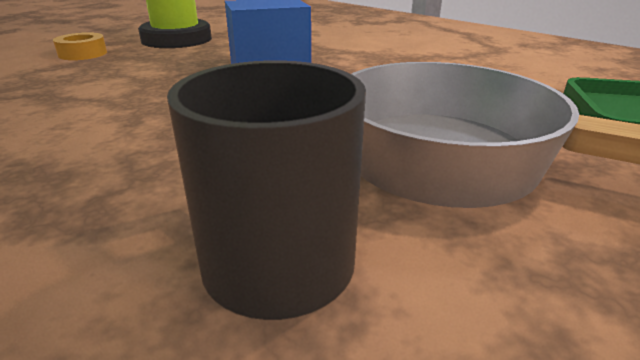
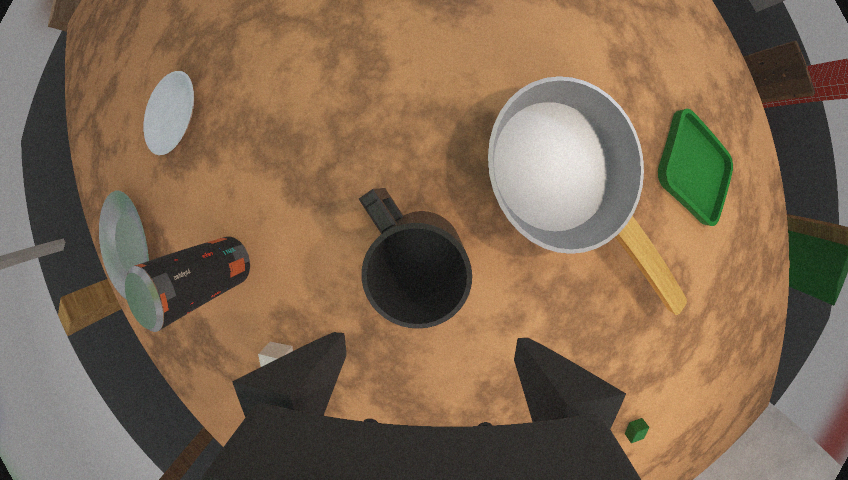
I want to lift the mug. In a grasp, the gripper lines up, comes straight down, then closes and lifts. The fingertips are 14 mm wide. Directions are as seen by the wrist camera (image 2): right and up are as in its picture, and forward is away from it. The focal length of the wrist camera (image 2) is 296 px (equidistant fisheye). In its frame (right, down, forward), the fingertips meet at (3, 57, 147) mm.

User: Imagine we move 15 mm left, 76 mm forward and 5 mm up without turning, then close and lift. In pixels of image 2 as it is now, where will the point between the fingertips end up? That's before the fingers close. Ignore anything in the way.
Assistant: (409, 307)

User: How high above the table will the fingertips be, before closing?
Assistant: 51 mm

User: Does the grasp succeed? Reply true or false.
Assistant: false
